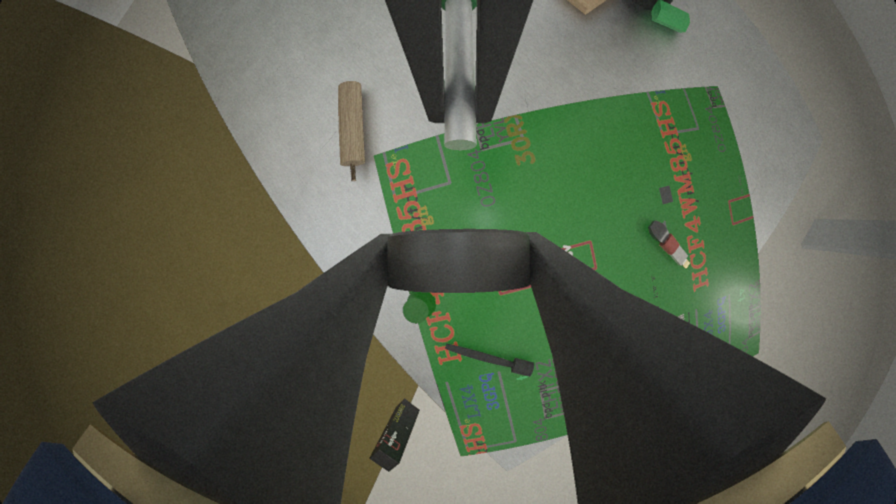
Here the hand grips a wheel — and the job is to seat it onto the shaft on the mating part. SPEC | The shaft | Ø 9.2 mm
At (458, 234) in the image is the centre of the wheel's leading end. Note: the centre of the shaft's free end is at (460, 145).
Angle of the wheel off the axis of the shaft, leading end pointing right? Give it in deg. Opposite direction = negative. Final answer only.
-1
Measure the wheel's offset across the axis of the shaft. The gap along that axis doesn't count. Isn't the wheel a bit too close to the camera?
Yes
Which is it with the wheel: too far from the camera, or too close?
Too close to the camera, 2.9 mm.
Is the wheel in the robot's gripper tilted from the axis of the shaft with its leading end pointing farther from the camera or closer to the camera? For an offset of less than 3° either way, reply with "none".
none
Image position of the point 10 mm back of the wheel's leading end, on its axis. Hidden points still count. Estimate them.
(458, 271)
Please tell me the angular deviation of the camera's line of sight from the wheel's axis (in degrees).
86°
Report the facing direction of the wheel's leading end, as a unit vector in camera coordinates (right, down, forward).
[-0.01, -1.00, 0.01]
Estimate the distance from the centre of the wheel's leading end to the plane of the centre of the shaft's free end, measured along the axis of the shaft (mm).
26.1 mm
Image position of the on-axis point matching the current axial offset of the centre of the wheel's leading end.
(460, 235)
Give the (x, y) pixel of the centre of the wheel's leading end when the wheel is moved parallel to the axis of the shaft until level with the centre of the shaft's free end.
(458, 141)
